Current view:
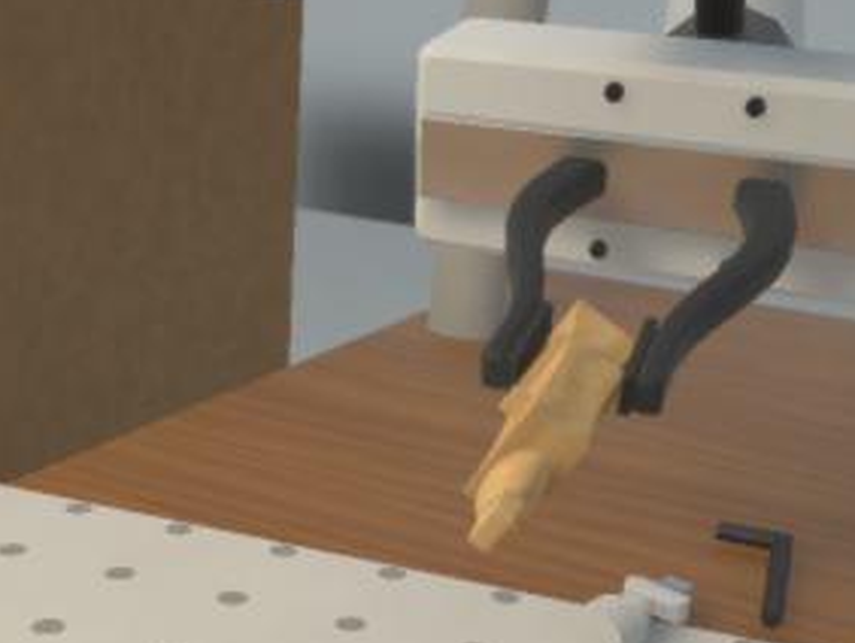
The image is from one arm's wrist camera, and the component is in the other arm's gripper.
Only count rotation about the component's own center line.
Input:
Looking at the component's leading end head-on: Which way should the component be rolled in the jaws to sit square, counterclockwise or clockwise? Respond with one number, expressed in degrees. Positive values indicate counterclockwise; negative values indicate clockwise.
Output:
+31
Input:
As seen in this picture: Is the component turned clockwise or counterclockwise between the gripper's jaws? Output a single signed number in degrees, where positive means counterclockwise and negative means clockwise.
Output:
-31
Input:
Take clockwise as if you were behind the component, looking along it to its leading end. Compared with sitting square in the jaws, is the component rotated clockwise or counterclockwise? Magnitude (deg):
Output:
31° counterclockwise
